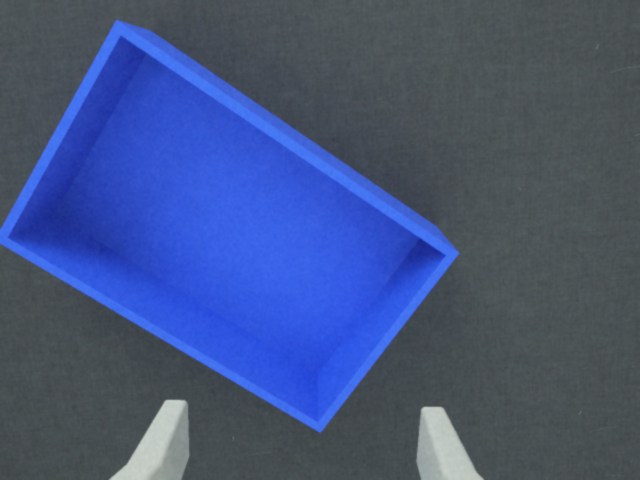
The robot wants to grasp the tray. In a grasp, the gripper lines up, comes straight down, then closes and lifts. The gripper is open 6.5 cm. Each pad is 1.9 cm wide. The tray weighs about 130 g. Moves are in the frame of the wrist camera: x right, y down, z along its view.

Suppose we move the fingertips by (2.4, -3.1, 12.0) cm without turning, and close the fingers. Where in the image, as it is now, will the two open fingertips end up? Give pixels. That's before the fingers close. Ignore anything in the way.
(294, 284) and (426, 288)

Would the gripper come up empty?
No.

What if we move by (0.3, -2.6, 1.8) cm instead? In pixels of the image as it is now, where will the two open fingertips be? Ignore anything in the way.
(210, 329) and (416, 335)

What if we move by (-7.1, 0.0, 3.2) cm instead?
(1, 399) and (194, 404)

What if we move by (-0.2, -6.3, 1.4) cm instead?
(191, 209) and (403, 216)
